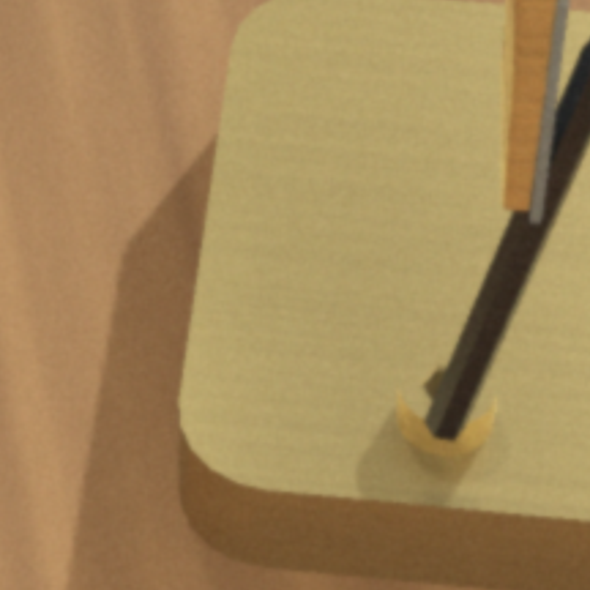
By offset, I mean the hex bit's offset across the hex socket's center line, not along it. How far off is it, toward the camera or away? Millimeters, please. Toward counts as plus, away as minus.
+6.2 mm
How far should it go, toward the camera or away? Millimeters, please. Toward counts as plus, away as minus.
-6.2 mm
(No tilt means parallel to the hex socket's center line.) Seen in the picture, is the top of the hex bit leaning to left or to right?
right
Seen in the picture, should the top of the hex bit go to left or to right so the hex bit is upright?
left
